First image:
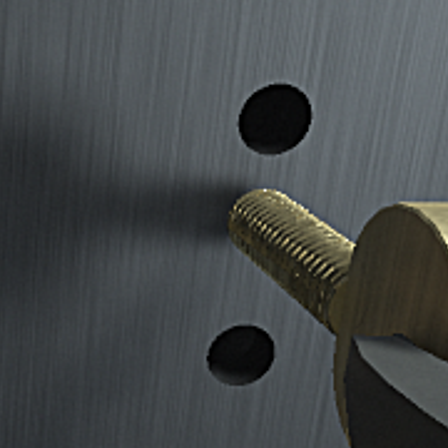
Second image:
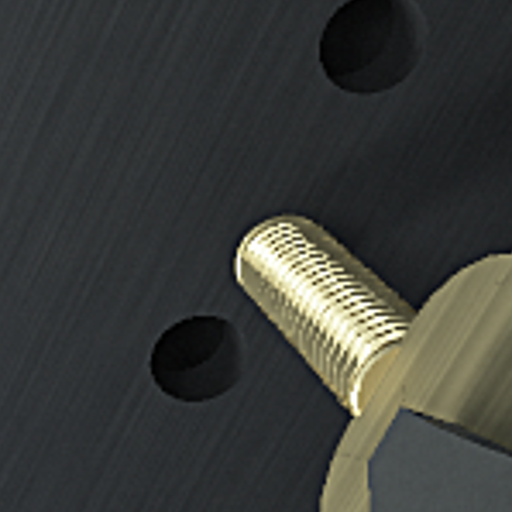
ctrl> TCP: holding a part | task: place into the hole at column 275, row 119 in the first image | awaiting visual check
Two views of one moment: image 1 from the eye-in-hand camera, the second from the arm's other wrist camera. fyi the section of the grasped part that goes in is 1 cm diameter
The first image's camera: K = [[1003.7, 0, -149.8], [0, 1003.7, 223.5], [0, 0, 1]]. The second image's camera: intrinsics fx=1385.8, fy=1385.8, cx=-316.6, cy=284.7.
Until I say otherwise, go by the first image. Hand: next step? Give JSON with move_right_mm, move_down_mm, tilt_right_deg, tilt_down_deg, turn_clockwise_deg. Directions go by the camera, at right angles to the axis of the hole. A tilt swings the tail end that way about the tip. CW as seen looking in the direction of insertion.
{"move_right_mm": 1.4, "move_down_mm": -14.2, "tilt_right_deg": -1, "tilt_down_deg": 0, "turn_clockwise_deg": 0}
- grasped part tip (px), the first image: (259, 220)
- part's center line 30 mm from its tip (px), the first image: (362, 303)
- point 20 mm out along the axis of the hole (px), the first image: (340, 155)
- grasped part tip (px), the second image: (282, 258)
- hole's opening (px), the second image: (198, 359)
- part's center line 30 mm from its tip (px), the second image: (406, 384)
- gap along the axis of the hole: 2.7 mm
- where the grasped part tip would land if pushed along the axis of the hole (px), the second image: (273, 249)
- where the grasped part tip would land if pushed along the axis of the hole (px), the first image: (252, 214)
